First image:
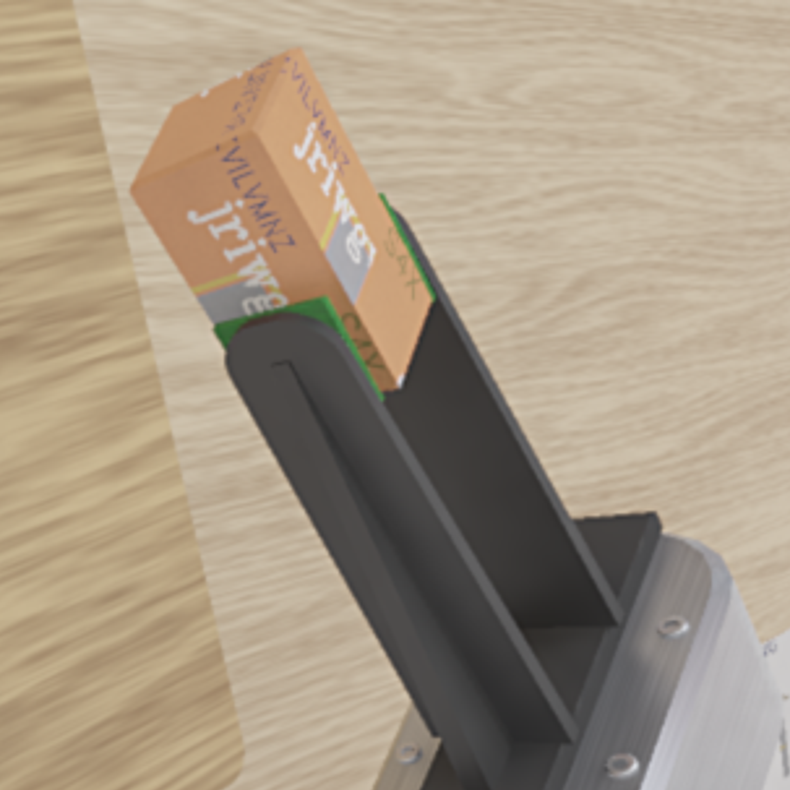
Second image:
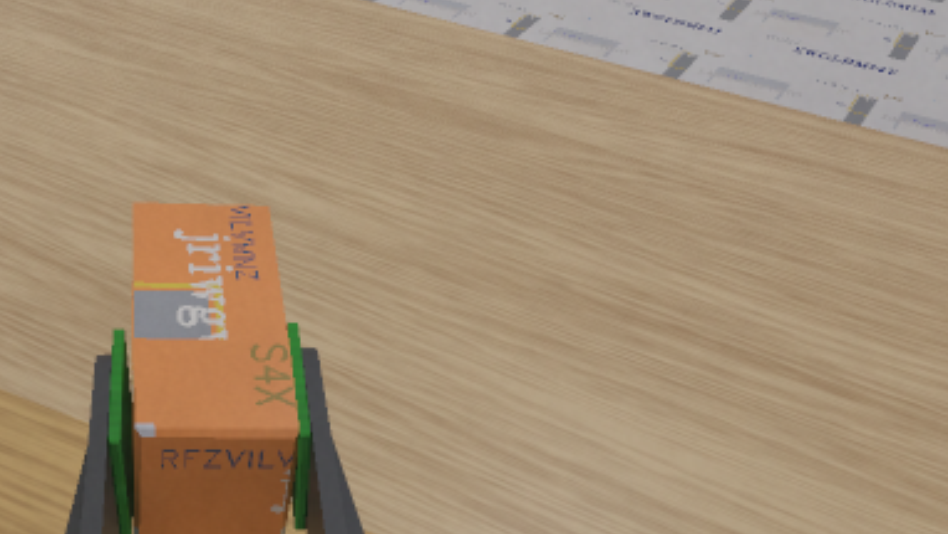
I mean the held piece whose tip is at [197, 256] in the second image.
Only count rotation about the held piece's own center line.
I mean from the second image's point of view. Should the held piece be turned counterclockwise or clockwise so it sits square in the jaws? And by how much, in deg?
Counterclockwise, 5°
